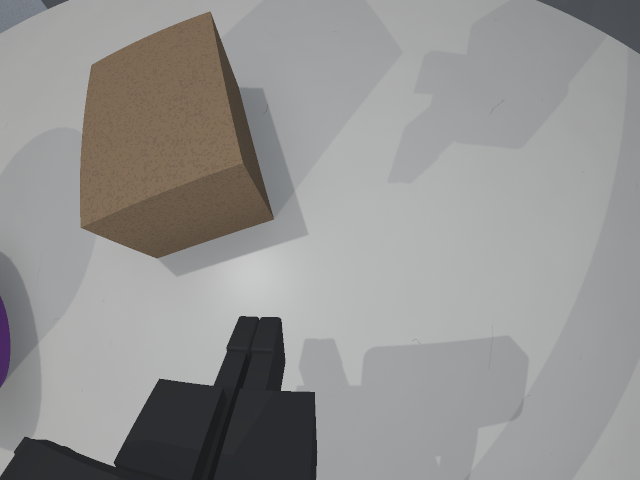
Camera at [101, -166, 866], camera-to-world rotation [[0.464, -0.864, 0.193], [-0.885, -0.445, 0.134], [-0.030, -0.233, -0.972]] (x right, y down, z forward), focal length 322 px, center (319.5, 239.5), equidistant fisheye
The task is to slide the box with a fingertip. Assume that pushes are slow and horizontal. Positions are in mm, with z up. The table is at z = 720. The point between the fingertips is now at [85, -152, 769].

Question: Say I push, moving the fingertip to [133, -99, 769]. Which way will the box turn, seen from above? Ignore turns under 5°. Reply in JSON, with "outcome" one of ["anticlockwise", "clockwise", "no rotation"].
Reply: {"outcome": "anticlockwise"}

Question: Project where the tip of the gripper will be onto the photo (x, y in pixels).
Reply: [205, 144]

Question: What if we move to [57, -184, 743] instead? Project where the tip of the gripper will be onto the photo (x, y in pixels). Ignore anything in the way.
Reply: [317, 434]

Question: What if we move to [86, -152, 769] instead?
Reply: [265, 336]
